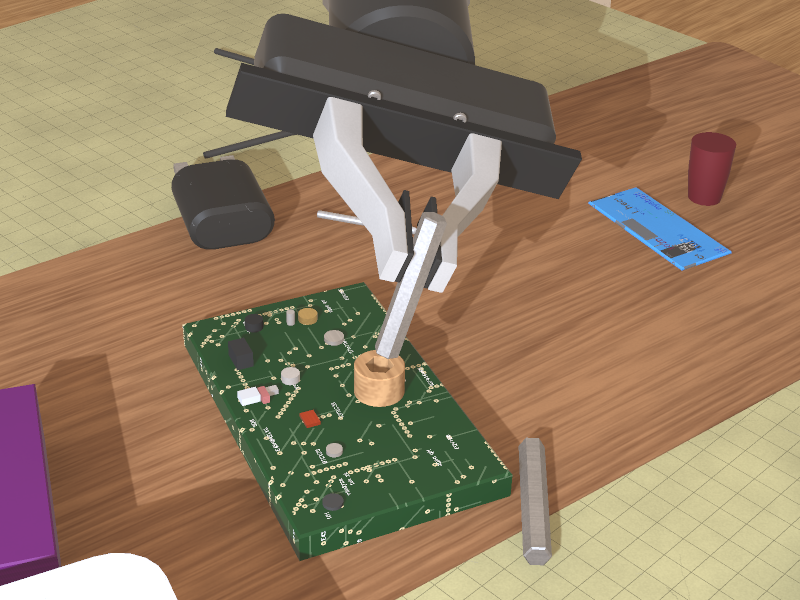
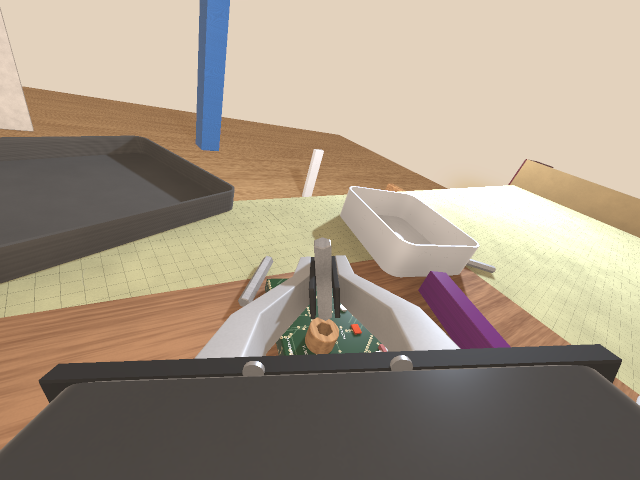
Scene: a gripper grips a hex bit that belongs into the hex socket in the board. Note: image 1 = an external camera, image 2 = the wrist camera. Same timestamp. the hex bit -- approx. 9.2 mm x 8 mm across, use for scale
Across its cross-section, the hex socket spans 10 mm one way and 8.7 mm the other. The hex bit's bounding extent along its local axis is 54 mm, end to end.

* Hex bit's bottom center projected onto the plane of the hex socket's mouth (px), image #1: (385, 370)
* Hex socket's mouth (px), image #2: (324, 328)
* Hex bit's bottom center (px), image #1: (385, 353)
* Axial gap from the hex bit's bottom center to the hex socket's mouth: 7.6 mm
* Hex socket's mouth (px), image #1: (379, 364)
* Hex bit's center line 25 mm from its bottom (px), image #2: (324, 285)

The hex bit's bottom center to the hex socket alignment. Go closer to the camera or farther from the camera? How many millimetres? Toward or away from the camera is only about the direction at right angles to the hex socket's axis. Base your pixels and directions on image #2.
2.9 mm closer

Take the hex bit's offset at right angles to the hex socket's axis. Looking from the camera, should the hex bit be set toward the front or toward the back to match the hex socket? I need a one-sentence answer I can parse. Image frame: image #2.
It should be set toward the front.
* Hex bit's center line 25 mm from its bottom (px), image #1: (407, 292)

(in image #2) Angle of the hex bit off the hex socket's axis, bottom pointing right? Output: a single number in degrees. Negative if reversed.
15
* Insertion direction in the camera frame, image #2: [-0.27, 0.82, 0.50]

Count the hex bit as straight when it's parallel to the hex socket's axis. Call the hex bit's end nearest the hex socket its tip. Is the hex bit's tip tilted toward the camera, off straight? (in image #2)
No.

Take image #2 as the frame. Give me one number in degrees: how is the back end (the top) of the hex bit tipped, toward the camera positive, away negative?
+12°

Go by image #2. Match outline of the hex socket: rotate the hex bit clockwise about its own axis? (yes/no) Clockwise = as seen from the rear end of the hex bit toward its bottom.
No
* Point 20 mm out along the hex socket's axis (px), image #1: (380, 318)
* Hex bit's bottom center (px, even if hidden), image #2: (325, 314)
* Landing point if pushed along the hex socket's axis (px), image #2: (321, 323)
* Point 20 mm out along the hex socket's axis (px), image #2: (334, 305)

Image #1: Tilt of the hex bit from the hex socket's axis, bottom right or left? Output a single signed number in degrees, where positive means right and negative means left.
-17

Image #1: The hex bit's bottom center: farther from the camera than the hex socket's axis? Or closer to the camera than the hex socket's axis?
Closer

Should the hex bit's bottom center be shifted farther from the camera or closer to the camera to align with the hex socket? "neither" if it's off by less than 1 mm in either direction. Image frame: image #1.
Farther

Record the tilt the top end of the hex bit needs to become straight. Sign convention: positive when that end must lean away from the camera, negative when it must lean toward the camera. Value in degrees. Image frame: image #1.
-8°
